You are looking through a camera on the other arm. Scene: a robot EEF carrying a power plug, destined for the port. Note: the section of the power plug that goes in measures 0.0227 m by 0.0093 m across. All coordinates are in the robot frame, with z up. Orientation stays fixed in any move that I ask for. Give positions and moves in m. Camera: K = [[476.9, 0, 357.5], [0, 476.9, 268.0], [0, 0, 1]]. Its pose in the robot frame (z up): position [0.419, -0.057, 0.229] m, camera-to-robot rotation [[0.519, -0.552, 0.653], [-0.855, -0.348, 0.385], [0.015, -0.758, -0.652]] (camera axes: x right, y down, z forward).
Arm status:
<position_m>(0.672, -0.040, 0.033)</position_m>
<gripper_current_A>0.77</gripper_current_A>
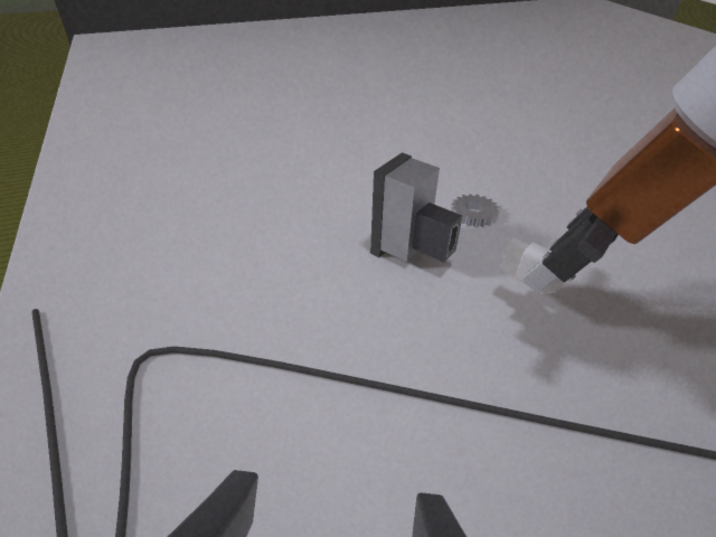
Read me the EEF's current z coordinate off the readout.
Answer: 0.033

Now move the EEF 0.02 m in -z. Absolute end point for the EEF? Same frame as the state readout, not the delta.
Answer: (0.672, -0.040, 0.013)
